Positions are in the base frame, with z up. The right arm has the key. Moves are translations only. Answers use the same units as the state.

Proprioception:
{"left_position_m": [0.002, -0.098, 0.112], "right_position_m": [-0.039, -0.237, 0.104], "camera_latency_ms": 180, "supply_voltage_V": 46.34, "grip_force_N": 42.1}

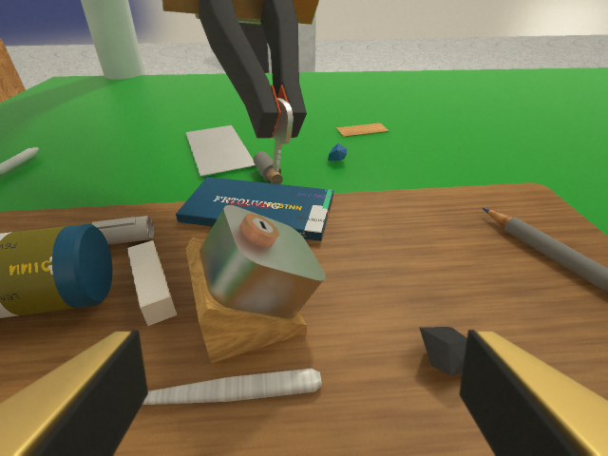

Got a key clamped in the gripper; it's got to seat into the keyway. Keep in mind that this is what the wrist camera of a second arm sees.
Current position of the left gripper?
[0.002, -0.098, 0.112]

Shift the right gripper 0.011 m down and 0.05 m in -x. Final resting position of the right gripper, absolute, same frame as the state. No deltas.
[-0.089, -0.237, 0.093]
